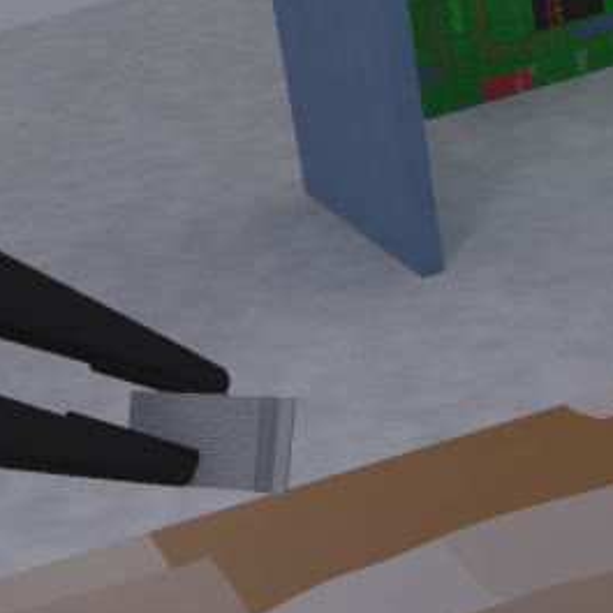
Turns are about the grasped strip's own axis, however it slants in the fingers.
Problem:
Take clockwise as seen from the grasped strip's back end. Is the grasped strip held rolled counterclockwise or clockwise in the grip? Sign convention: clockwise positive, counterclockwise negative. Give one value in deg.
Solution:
25

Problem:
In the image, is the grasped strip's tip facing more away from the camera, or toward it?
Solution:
Toward

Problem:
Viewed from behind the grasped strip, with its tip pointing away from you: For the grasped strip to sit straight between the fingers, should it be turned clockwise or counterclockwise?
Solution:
Counterclockwise

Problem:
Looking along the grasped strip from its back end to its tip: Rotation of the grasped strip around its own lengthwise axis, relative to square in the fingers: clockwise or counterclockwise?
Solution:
Clockwise
